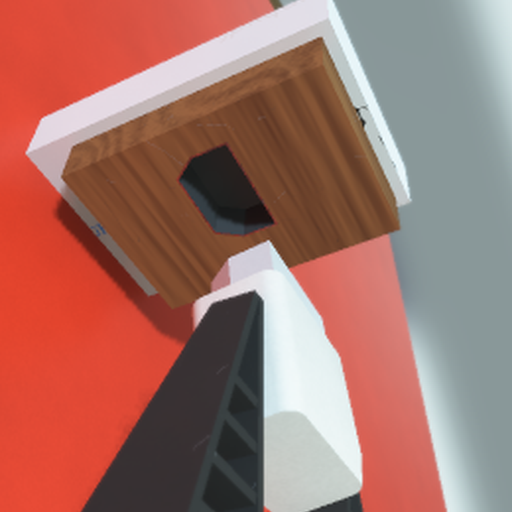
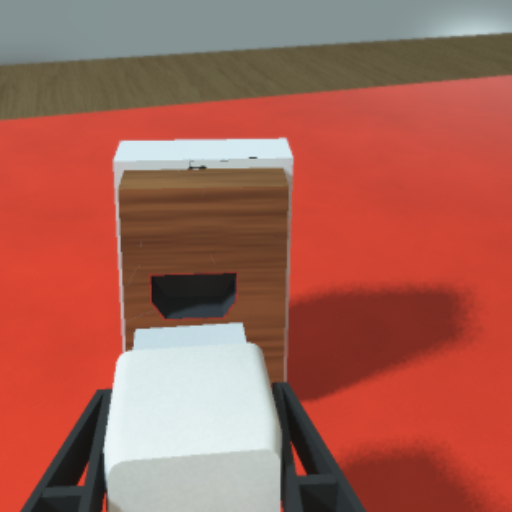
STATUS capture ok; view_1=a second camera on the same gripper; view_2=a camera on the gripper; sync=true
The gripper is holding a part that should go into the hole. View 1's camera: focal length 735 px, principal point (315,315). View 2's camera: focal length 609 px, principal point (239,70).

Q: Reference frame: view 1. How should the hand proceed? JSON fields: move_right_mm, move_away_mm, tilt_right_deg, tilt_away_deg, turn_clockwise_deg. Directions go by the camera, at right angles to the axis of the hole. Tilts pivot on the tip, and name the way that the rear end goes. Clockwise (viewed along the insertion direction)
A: {"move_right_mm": -10.1, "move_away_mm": 6.5, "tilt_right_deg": -7, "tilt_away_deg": 1, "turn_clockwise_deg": 0}
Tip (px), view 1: (264,294)
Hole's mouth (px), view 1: (224,196)
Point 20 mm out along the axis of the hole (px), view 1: (218,252)
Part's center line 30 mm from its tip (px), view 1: (281,420)
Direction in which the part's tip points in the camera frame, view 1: [-0.14, -0.71, 0.69]
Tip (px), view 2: (189,354)
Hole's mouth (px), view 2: (194,296)
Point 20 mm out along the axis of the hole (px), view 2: (192,343)
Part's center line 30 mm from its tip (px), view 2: (194,455)
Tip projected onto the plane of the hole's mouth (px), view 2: (192,259)
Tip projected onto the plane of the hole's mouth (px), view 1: (269,177)

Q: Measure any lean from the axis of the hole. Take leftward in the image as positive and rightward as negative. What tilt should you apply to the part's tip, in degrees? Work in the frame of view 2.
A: -2°

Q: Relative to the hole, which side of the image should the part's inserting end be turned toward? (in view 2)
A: Right
